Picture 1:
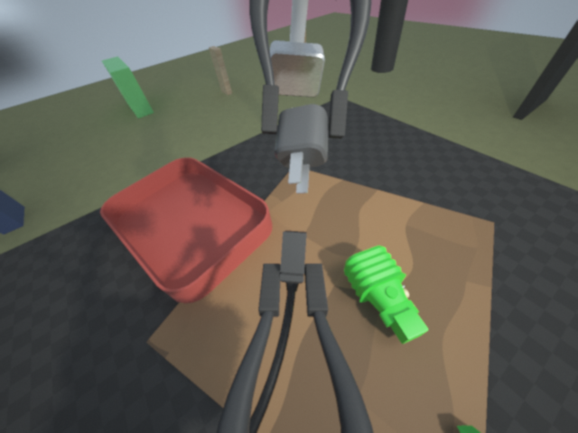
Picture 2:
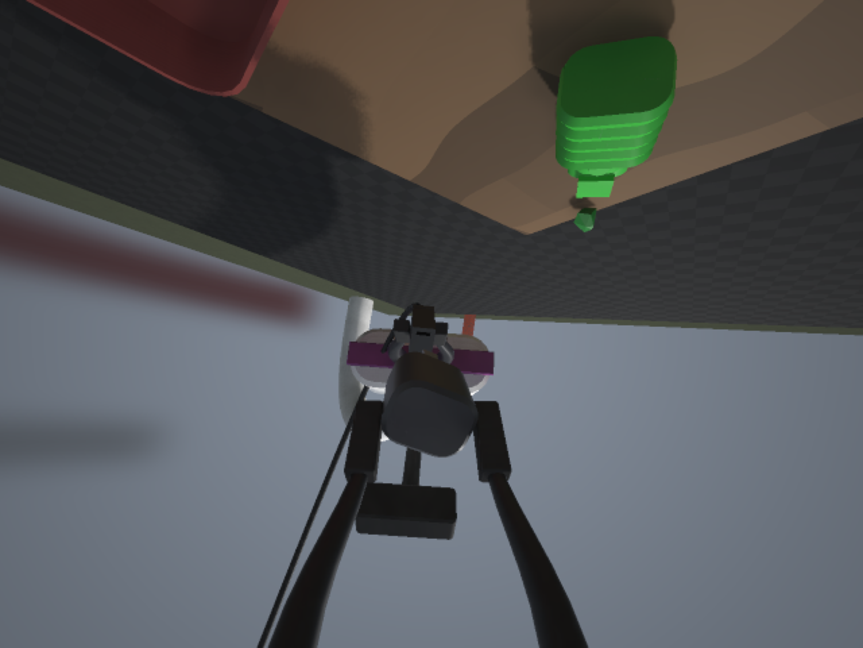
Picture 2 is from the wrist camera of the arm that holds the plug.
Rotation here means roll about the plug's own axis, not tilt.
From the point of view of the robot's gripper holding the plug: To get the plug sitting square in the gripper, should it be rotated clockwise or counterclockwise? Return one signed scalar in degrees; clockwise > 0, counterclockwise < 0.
-23.4
